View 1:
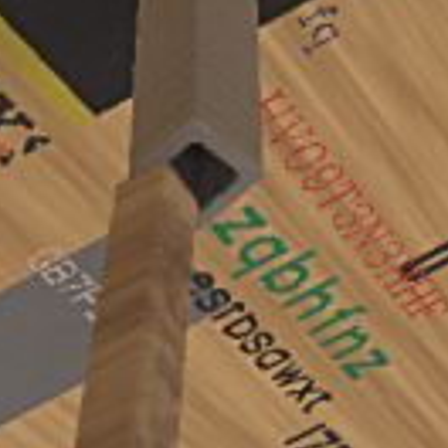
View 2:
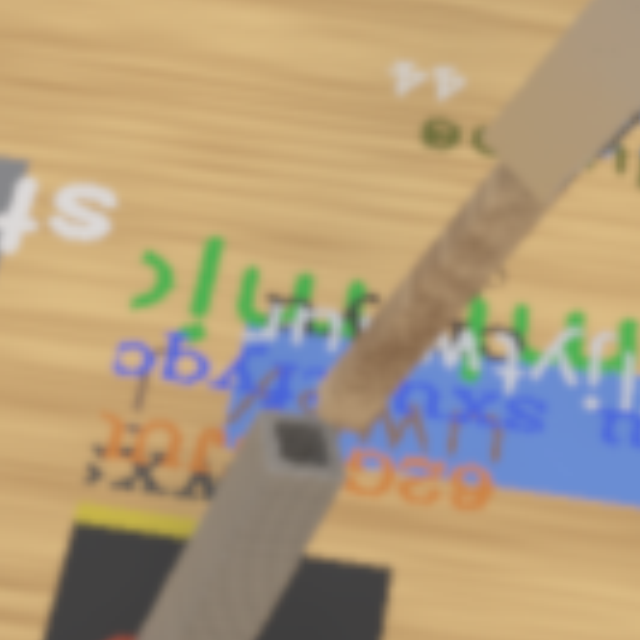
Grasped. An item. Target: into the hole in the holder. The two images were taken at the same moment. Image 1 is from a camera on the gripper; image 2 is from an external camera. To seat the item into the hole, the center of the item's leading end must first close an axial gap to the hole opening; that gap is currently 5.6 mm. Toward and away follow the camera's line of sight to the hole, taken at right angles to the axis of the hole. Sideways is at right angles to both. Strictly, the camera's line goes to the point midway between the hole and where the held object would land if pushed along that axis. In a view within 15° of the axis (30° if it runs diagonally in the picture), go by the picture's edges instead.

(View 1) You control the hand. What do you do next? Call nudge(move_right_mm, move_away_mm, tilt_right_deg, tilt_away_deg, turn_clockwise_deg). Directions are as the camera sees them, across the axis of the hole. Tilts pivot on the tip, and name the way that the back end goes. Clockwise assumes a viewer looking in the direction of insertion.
nudge(4.7, 0.8, 2, 8, -15)
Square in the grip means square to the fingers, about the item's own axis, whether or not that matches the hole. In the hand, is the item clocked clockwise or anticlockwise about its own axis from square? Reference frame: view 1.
Anticlockwise
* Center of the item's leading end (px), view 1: (156, 198)
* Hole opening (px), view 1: (196, 177)
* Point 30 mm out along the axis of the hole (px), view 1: (194, 335)
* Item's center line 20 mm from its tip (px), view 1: (146, 283)
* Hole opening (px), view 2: (303, 442)
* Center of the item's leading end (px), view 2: (340, 407)
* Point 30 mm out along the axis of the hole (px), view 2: (380, 301)
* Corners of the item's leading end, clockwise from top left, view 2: (319, 378), (365, 398), (360, 436), (314, 416)
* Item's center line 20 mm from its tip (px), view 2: (408, 325)
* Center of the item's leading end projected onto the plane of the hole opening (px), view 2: (326, 432)
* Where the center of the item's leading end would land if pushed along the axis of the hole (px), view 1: (157, 171)
